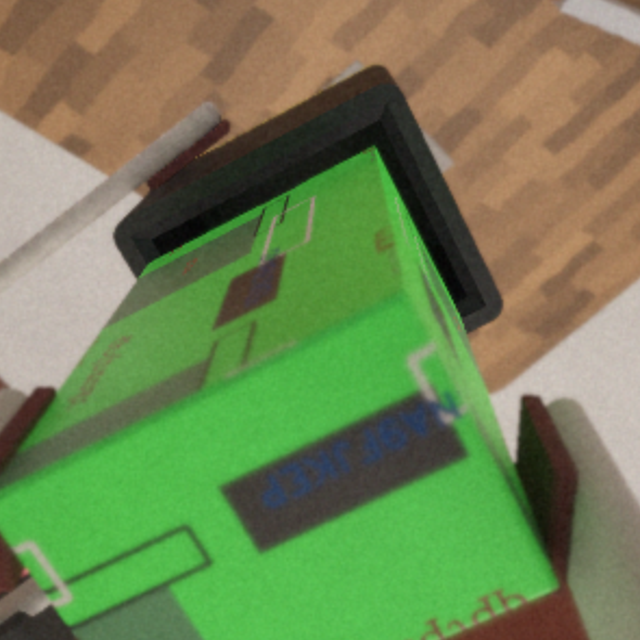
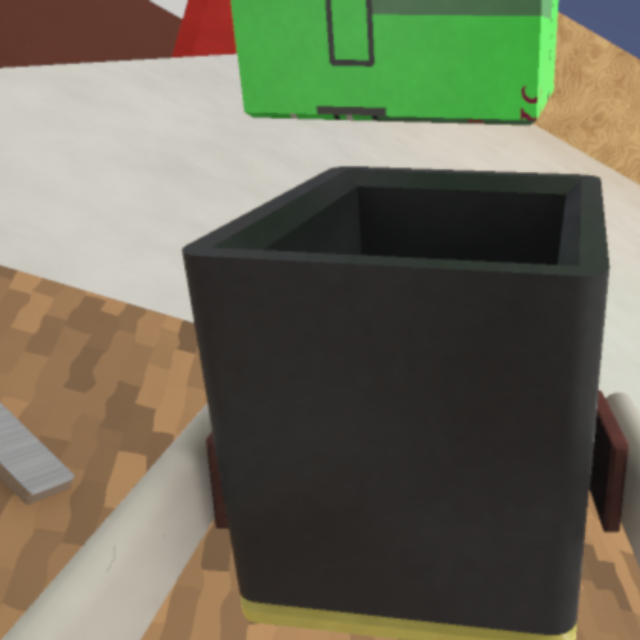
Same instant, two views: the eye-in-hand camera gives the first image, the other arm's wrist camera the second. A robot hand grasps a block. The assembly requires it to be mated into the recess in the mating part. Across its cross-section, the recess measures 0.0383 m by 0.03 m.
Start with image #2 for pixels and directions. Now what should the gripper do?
It's lined up and straight, so push it straight in.
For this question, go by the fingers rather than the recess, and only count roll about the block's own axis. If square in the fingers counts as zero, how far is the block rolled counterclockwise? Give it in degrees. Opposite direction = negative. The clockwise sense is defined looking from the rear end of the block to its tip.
29
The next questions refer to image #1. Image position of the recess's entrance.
[311, 271]
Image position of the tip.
[306, 288]
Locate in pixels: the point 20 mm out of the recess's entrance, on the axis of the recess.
[306, 310]
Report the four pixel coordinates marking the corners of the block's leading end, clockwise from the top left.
[155, 263], [372, 150], [453, 312], [245, 414]
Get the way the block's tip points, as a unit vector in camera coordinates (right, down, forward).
[-0.02, -0.34, 0.94]
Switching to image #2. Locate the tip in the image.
[426, 104]
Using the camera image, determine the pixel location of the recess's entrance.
[434, 205]
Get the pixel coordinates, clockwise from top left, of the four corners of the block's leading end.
[253, 117], [358, 90], [548, 94], [530, 125]
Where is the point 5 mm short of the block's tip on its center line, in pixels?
[425, 54]
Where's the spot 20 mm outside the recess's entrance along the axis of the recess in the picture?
[431, 14]
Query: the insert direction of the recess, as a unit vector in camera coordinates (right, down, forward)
[-0.01, 0.91, 0.42]
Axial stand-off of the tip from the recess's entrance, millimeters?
11.1 mm
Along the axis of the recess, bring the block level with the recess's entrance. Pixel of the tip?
[428, 205]
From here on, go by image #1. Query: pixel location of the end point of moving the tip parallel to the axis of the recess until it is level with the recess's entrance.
[308, 268]
